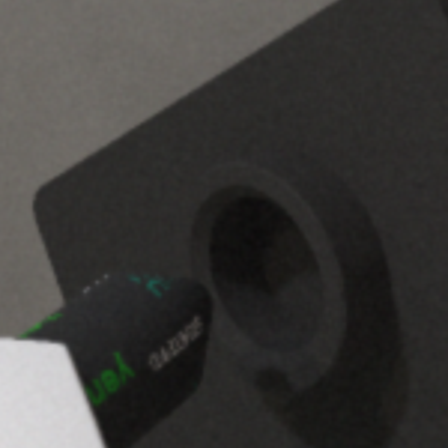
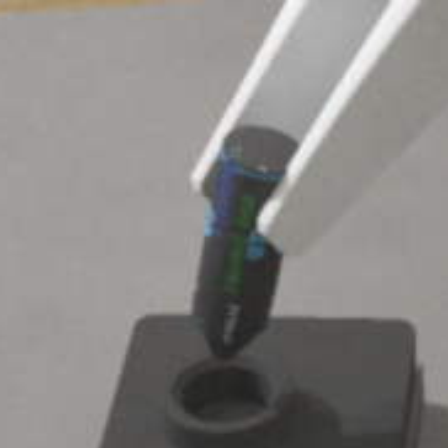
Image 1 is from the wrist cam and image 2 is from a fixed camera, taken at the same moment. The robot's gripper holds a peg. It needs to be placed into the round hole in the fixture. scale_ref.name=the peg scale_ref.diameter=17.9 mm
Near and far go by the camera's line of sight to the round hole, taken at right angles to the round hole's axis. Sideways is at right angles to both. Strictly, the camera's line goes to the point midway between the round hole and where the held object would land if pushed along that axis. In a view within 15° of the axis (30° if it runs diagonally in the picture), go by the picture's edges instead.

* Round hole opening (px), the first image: (253, 278)
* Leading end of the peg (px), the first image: (196, 298)
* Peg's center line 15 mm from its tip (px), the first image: (124, 353)
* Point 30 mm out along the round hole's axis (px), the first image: (81, 336)
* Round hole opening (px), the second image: (226, 388)
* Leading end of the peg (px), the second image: (222, 352)
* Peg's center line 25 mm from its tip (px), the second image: (241, 260)
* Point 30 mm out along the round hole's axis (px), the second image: (215, 280)
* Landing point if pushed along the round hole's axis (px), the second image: (226, 389)
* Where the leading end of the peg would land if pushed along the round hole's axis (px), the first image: (252, 278)

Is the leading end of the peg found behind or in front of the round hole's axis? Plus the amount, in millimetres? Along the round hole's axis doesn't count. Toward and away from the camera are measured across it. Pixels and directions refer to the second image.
0.3 mm in front

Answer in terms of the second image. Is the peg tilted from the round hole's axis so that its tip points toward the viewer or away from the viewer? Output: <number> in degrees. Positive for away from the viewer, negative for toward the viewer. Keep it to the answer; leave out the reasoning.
0

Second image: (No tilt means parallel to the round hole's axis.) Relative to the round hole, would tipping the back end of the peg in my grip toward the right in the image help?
No

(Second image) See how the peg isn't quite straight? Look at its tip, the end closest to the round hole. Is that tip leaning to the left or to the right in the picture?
Left
